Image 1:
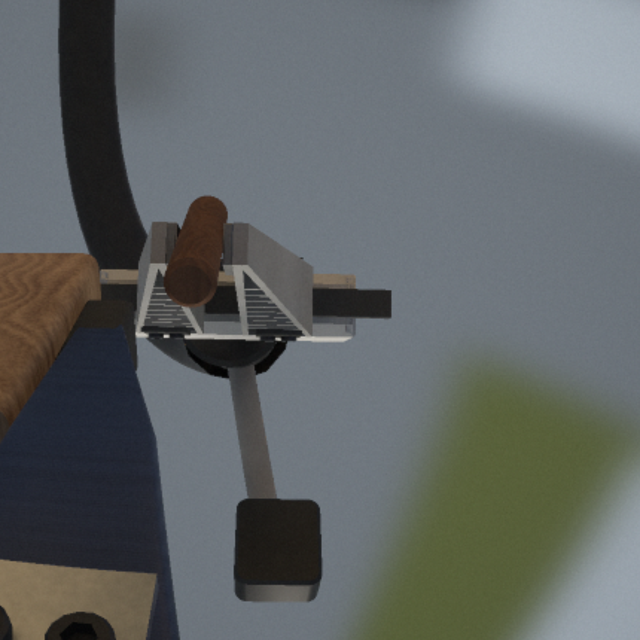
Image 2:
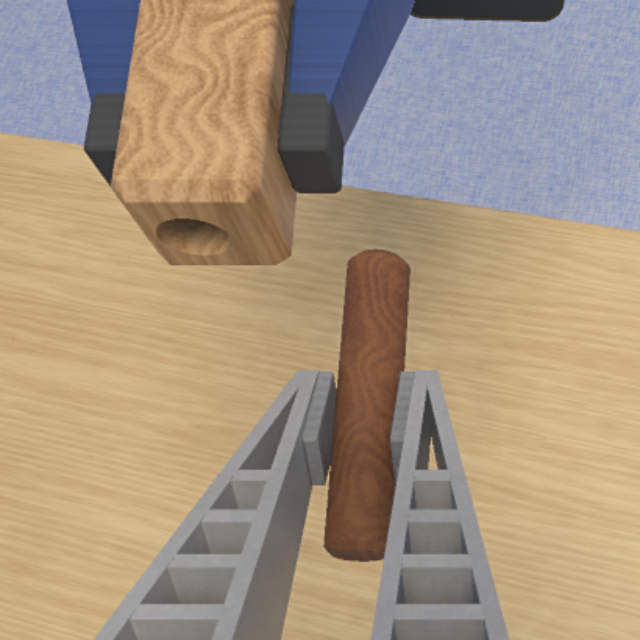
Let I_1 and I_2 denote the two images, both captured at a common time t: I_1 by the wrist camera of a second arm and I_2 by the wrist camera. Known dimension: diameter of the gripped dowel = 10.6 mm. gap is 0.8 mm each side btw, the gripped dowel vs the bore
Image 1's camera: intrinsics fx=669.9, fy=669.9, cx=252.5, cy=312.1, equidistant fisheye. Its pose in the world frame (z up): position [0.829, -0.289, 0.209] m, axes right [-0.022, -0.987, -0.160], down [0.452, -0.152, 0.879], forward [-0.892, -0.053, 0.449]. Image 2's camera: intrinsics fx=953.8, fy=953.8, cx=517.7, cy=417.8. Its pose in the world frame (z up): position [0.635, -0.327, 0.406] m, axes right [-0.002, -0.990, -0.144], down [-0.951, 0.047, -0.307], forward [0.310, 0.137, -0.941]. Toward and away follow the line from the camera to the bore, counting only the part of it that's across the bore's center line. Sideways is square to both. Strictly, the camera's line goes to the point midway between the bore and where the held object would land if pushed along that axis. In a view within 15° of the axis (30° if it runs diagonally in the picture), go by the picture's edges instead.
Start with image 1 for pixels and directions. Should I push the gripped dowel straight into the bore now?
Not yet. Shift the gripped dowel 24.9 mm left and 18.0 mm away from the camera. Then guide it straight in.
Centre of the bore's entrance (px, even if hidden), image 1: (39, 306)
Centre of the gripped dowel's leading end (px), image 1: (189, 285)
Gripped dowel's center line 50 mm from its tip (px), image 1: (207, 214)
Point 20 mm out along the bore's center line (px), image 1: (66, 268)
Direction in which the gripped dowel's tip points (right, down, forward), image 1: [-0.01, 0.41, -0.91]
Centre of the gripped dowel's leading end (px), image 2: (379, 261)
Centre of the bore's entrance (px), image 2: (194, 237)
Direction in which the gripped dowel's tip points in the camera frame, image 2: [0.01, -0.94, 0.35]
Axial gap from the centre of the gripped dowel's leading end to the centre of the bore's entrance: 2.3 mm
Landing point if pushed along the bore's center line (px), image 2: (380, 249)
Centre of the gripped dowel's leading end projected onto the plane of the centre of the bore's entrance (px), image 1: (188, 289)

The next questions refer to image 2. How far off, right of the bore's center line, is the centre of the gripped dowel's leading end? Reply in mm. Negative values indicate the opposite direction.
30.4

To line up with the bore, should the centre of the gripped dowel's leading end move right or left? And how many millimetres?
Left, 30.4 mm
